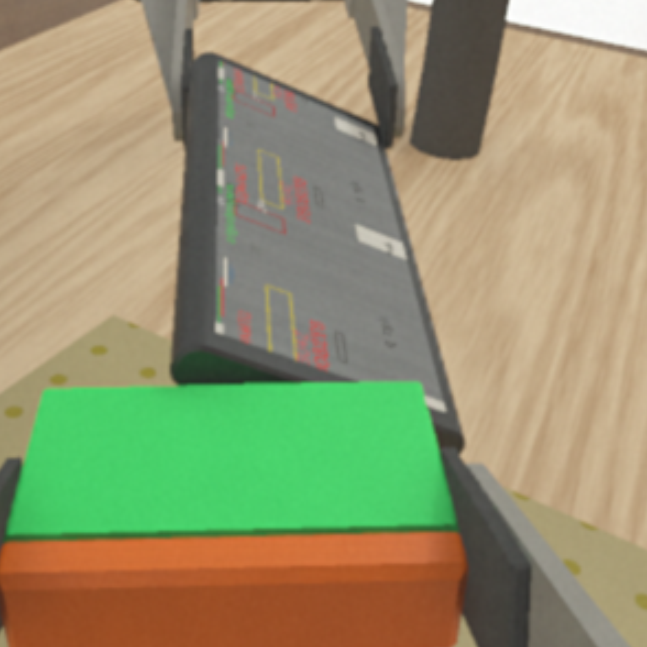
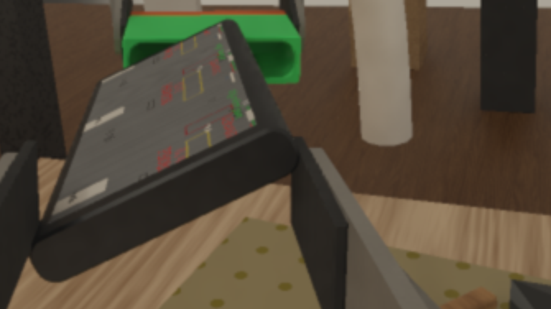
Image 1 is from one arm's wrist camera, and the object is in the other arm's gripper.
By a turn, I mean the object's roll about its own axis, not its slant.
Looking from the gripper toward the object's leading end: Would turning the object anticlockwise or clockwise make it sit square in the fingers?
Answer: Clockwise

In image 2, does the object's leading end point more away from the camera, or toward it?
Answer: Away

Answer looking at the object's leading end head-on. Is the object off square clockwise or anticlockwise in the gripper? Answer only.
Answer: Clockwise

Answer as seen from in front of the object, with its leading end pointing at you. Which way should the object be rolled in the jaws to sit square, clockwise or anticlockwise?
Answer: Anticlockwise
